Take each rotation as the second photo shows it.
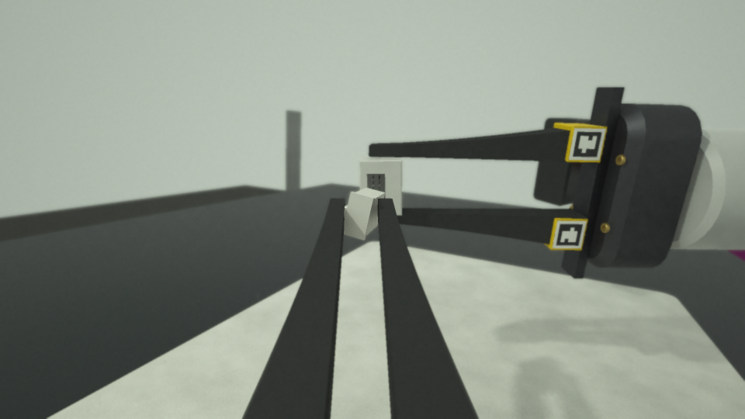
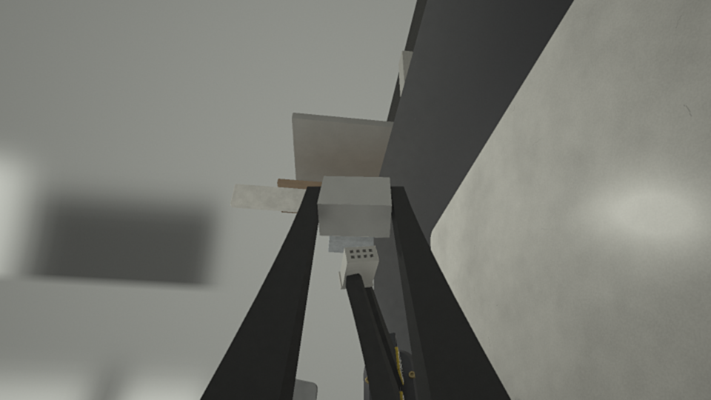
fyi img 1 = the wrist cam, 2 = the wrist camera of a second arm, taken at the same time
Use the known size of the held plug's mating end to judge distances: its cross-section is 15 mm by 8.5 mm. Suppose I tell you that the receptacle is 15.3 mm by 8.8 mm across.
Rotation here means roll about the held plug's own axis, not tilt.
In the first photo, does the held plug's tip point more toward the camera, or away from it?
Away
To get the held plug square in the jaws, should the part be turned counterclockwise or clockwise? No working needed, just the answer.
Clockwise
